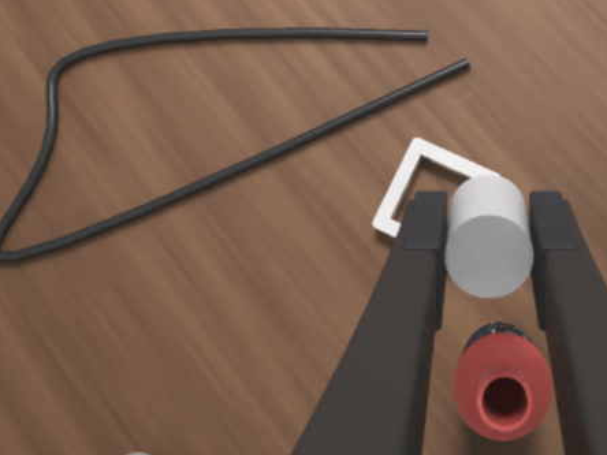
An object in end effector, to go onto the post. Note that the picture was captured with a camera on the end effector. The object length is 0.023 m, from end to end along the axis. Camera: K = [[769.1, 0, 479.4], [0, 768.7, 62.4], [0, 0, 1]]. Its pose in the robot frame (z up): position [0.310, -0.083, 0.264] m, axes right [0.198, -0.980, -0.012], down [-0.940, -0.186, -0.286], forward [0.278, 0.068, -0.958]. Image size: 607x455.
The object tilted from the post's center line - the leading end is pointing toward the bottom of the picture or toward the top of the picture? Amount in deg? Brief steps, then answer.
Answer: Leading end at [487, 210]
20 mm back along its center line: [488, 250]
If it were straight, that would be at [487, 199]
The difference has a component of 49.8 px toward the bottom of the picture
At about 5.62 px/mm, that's 49.8 / 5.62 = 8.9 mm
Its rear end leans asin(8.9 / 20) = 26° that way, so its leading end points toward the top of the picture
=> 26° up
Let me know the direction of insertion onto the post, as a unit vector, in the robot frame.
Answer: [0.00, 0.00, -1.00]
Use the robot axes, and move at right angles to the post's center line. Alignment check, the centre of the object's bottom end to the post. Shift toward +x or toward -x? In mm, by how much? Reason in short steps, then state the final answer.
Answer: Move to the right ≈ 3.3 mm, along [0.20, -0.98, 0.00]
Move toward the bottom of the picture ≈ 36.8 mm, along [-0.98, -0.20, 0.00]
x: 3.3 × 0.2 + 36.8 × -0.98 = -35.4 mm
=> 35.4 mm -x
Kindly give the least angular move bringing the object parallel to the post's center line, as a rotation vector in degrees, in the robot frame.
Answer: [-6, 26, 0]
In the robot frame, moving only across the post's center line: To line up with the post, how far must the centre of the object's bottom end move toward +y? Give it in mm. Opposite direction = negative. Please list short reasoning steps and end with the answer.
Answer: Move to the right ≈ 3.3 mm, along [0.20, -0.98, 0.00]
Move toward the bottom of the picture ≈ 36.8 mm, along [-0.98, -0.20, 0.00]
y: 3.3 × -0.98 + 36.8 × -0.2 = -10.6 mm
=> -10.6
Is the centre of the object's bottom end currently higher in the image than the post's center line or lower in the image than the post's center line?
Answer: Higher
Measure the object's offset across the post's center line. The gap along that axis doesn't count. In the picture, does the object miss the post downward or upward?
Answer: It misses upward in the picture.
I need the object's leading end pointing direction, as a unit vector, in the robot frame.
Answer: [0.43, 0.10, -0.90]
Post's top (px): [504, 401]
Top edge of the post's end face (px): [504, 371]
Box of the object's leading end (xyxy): [449, 174, 525, 246]
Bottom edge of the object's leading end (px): [487, 246]
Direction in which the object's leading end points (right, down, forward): [0.00, -0.17, 0.99]
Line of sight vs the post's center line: 7°
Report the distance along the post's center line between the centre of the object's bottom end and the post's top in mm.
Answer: Hard to tell from nearly end-on: probably 0 to 15 mm. A side view would settle it.
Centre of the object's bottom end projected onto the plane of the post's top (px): [487, 212]
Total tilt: 26°
